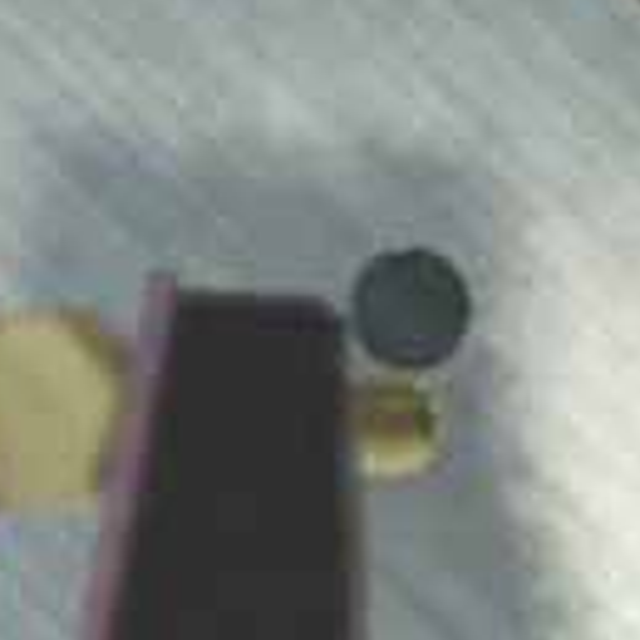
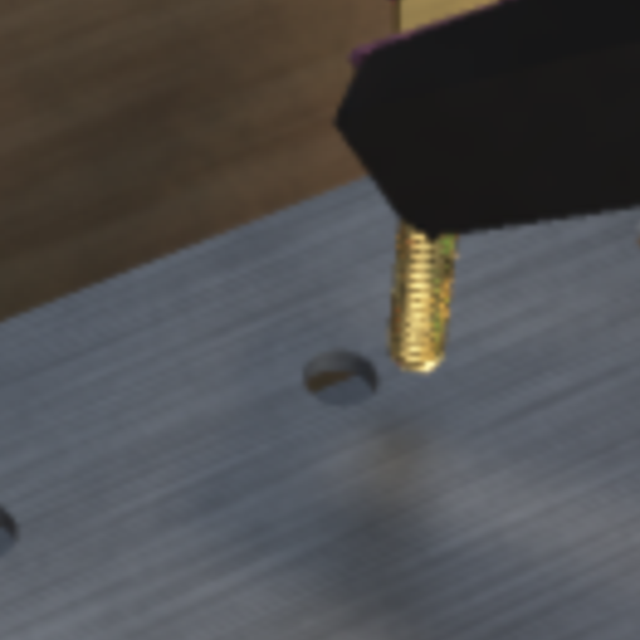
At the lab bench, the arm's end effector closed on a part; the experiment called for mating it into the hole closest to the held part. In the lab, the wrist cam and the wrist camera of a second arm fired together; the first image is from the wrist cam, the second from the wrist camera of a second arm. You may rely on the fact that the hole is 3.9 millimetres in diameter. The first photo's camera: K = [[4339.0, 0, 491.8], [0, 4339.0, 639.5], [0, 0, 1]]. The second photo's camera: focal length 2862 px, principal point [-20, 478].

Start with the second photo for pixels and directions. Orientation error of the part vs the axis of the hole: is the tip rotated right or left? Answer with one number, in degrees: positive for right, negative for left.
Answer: 3
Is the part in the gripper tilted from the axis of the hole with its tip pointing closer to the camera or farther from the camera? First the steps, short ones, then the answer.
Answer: If it were straight, the part would be seen about 43° from end-on
It's seen about 32° from end-on
Its back end leans 43 - 32 = 11° closer to the camera, so its tip points farther from the camera
=> Farther
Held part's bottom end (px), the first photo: [396, 425]
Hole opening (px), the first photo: [409, 309]
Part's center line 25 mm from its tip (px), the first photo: [65, 410]
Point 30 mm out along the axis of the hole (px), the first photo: [237, 291]
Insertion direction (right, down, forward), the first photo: [0.12, -0.06, 0.99]
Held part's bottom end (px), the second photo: [416, 348]
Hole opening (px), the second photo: [340, 378]
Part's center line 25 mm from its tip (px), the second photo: [446, 44]
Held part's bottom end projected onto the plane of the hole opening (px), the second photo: [408, 392]
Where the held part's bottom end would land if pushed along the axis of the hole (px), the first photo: [411, 423]
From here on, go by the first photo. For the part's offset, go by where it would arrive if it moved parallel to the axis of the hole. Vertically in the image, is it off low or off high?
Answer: Low
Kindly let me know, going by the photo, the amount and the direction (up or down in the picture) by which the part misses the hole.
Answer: Down, 3.5 mm
